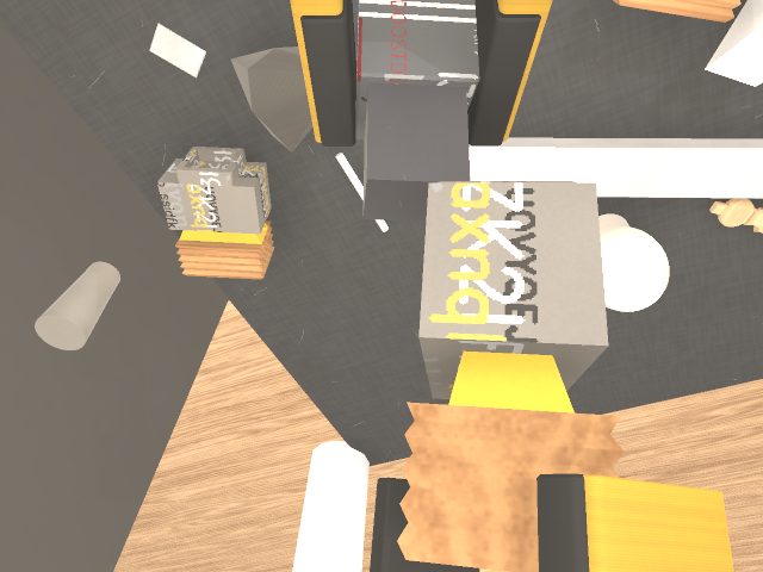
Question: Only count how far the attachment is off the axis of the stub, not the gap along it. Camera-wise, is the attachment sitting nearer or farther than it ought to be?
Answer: farther
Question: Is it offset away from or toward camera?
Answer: Away
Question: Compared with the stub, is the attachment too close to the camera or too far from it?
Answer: Too far
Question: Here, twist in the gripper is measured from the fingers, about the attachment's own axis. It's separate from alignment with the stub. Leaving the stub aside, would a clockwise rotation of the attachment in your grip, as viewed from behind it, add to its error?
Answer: No
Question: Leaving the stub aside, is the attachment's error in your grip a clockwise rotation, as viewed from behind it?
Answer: No
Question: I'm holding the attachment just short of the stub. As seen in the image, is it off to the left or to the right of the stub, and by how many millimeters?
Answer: To the right, 21.0 mm
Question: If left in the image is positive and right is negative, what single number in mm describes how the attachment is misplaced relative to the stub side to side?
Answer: -21.0 mm
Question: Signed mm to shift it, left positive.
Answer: 21.0 mm
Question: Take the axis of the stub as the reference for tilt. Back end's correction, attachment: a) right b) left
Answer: a
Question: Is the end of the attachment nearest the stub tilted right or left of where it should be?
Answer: right
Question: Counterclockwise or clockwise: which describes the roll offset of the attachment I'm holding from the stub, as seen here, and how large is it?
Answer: Counterclockwise, 12°.
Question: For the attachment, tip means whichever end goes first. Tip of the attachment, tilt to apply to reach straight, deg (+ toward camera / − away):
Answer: 8°
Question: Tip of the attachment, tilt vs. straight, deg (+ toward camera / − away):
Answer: -8°
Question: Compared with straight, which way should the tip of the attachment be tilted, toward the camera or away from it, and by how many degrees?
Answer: Toward the camera, 8°
